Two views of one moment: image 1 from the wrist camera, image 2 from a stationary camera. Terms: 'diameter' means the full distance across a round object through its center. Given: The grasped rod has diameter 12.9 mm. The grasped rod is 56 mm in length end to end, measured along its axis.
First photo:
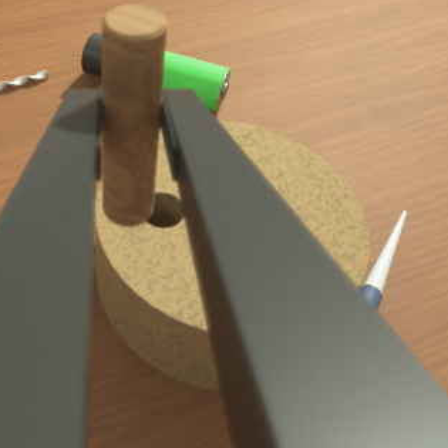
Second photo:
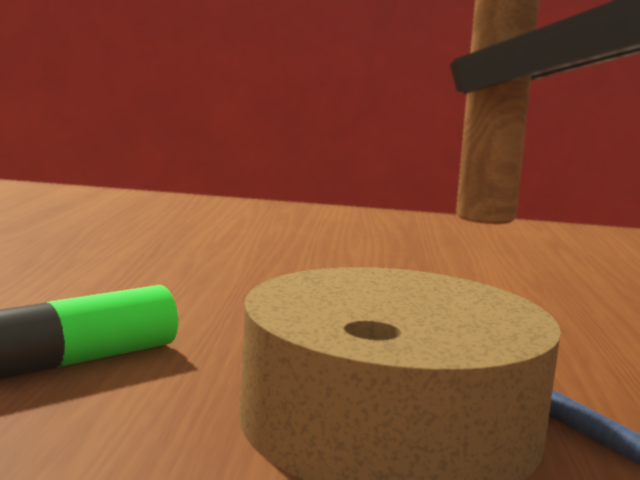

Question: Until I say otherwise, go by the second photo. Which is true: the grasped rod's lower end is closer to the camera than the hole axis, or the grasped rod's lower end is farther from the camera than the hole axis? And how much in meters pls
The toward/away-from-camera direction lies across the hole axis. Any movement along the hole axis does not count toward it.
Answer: 0.0201 m closer
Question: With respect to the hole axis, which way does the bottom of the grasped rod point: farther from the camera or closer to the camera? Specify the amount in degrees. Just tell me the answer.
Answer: 0°
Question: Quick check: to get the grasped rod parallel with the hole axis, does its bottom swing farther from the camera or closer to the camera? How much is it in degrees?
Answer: 0°
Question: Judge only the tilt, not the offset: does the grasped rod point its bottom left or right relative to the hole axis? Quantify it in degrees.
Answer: 1° right
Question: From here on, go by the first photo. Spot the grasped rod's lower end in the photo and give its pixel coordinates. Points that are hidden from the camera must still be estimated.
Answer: [128, 208]
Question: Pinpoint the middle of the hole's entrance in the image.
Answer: [162, 209]
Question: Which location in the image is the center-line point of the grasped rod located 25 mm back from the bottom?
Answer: [130, 136]
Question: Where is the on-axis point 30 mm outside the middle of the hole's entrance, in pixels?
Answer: [168, 144]
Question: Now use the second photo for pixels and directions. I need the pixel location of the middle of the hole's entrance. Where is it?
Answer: [372, 330]
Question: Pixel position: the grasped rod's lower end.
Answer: [485, 219]
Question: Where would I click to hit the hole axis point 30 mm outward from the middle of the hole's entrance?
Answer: [381, 217]
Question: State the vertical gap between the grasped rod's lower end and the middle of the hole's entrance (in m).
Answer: 0.0356
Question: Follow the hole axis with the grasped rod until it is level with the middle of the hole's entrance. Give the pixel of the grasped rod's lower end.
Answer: [468, 370]
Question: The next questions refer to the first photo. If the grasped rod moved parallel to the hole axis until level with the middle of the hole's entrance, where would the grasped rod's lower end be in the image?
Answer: [125, 286]
